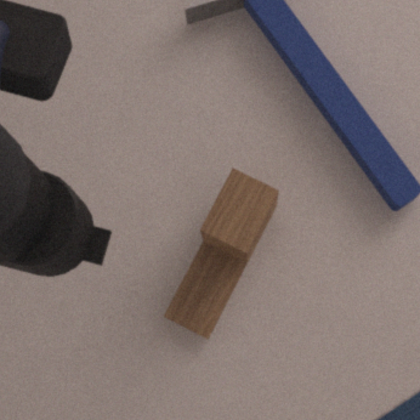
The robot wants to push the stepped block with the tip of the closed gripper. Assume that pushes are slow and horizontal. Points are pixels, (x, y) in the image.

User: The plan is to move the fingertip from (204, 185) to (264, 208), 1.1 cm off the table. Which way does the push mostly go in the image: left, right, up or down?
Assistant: right

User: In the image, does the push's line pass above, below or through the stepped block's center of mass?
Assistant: Above it

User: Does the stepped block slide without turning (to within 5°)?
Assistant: No.
